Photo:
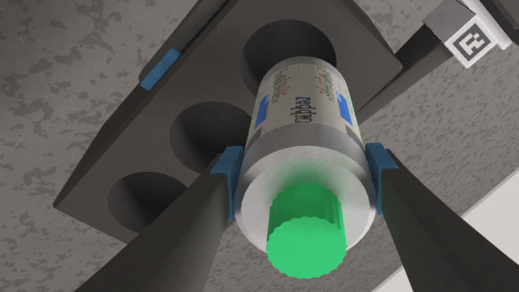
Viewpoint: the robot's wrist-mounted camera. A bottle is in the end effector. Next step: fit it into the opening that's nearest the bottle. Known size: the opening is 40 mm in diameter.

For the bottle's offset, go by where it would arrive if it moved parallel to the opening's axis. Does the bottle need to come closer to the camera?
Yes.
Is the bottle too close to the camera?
No.
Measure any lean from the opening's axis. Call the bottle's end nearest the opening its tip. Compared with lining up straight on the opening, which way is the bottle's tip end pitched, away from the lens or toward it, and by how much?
Away from the lens, 5°
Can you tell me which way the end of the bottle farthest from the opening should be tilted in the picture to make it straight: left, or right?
Right
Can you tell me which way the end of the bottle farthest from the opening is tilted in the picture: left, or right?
Left
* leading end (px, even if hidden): (303, 97)
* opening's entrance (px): (289, 66)
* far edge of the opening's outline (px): (295, 107)
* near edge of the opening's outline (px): (282, 19)
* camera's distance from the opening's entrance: 18.0 cm
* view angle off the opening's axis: 23°
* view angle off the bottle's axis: 23°
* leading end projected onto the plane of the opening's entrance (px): (300, 77)
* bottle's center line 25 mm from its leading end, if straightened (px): (309, 132)
